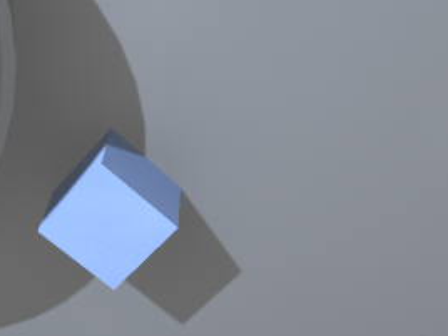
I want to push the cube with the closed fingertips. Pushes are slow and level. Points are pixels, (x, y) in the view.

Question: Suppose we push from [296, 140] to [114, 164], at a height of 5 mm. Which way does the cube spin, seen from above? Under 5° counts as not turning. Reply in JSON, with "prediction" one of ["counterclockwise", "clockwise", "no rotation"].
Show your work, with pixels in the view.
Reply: In the view, it goes mostly left.
The center of mass is at [112, 208]. Projected to the push's height, it's at [115, 194].
The push's line passes above the center of mass.
Pushing left, above the center of mass, turns it counterclockwise.
Answer: {"prediction": "counterclockwise"}
